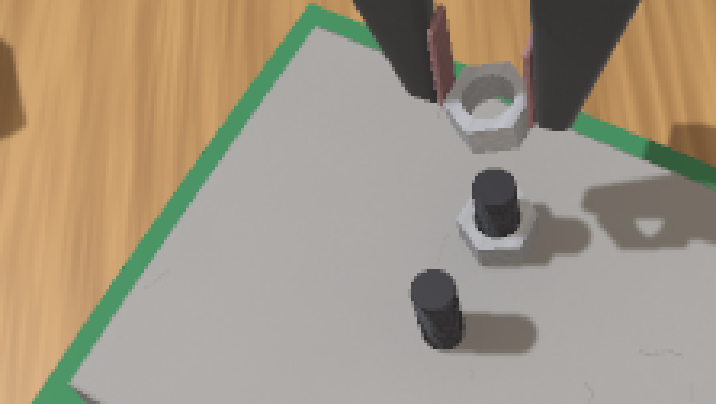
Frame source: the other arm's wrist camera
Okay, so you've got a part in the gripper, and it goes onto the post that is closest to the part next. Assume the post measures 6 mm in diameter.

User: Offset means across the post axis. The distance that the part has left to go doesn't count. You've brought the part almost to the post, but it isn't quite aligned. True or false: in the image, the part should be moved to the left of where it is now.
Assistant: True

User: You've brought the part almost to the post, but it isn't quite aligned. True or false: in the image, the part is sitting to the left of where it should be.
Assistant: False

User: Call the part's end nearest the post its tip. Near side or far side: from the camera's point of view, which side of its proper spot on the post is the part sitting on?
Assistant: Far side

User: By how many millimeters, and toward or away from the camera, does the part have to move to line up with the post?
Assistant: 2.9 mm toward the camera.

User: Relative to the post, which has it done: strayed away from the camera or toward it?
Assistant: away
